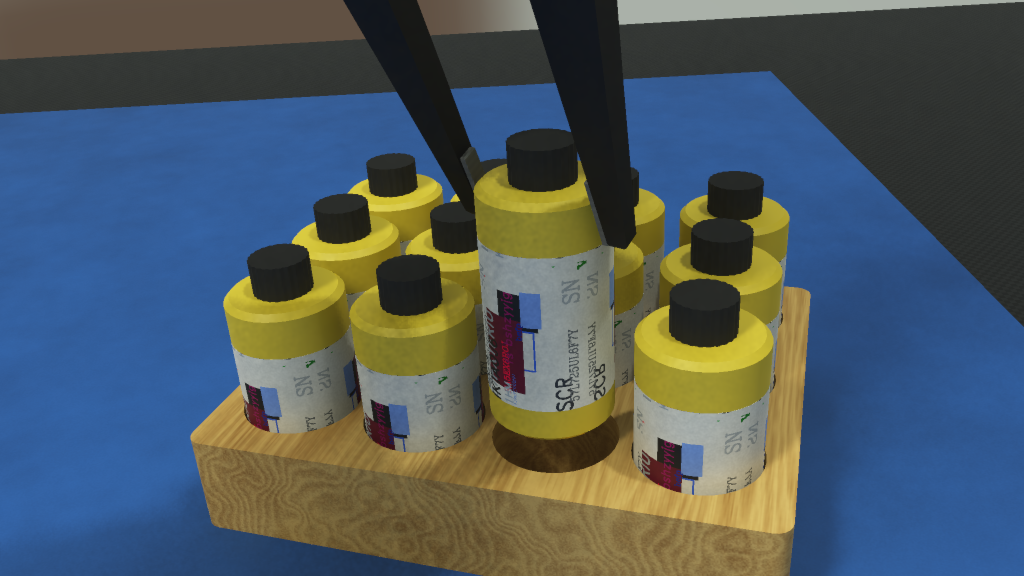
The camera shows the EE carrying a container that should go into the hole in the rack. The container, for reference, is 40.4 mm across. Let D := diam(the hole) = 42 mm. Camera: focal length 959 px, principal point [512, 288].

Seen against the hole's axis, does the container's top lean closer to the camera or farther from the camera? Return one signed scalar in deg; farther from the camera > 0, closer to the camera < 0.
0

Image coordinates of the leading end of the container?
[552, 406]

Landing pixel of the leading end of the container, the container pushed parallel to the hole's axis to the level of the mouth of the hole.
[553, 432]

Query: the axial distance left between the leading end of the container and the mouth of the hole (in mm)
10

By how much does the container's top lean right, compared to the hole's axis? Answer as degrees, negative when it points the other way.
0

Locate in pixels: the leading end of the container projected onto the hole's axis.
[554, 407]

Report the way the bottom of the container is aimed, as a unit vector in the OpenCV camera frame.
[0.05, 0.89, 0.45]

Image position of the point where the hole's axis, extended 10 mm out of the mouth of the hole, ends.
[554, 407]

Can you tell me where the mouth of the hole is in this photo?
[555, 433]

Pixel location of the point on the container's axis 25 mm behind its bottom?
[549, 340]
